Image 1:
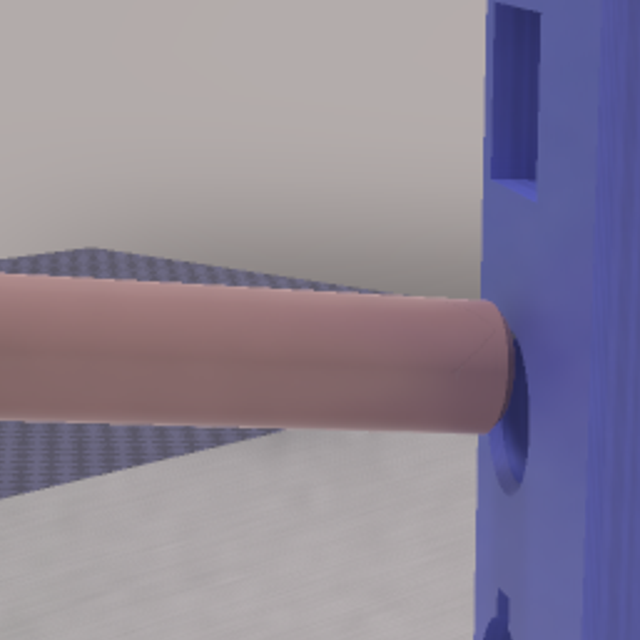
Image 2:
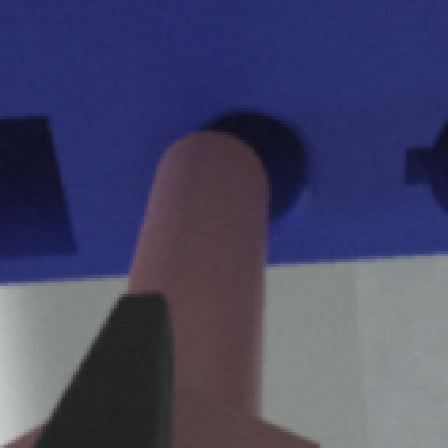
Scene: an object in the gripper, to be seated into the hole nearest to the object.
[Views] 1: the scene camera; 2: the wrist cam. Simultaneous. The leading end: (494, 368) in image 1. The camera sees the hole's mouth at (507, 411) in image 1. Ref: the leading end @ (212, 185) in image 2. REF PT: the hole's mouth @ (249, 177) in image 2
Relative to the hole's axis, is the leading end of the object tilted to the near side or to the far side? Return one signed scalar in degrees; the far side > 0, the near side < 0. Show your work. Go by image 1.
If it were straight, the object would be seen about 76° from end-on
It's seen about 69° from end-on
Its tail end leans 76 - 69 = 7° to the near side, so its leading end points to the far side
Answer: +7
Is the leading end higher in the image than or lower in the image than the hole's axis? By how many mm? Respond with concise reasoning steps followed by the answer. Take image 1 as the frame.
Leading end at (494, 368), hole at (507, 411)
Gap along the axis ≈ 2.0 mm
Pushed straight in, it lands at (508, 367)
Its miss has a component of 43.8 px toward the top of the picture
Scale that way ≈ 7.46 px/mm
Offset = 43.8 / 7.46 = 5.9 mm
Answer: Higher, 5.9 mm
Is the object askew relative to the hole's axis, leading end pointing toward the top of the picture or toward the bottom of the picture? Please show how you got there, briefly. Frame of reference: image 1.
Leading end at (494, 368)
50 mm back along its center line: (113, 351)
If it were straight, that would be at (106, 375)
The difference has a component of 22.4 px toward the top of the picture
At about 8.02 px/mm, that's 22.4 / 8.02 = 2.8 mm
Its tail end leans asin(2.8 / 50) = 3° that way, so its leading end points toward the bottom of the picture
Answer: Down
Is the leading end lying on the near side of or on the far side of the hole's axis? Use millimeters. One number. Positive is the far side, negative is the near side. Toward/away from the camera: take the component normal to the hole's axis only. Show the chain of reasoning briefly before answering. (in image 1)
Image 1: leading end at (494, 368), hole at (507, 411)
Image 2: leading end at (212, 185), hole at (249, 177)
Let g be the gap along the axis, d the offset away from image 1's camera, and s the offset downward in image 1
s ≈ -5.9 mm
In image 1 it looks 1.6 mm out along the axis: 0.97 g + 0.25 d = 1.6
In image 2 it looks 0.6 mm out along the axis: 0.46 g + 0.88 d - 0.14 s = 0.6
Solving: g = 2.0 mm, d = -1.3 mm
Answer: -1.3
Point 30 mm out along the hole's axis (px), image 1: (282, 417)
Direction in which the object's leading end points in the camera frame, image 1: [0.88, 0.01, 0.47]
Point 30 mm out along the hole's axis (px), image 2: (262, 280)
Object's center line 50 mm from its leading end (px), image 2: (189, 350)
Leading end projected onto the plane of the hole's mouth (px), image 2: (212, 179)
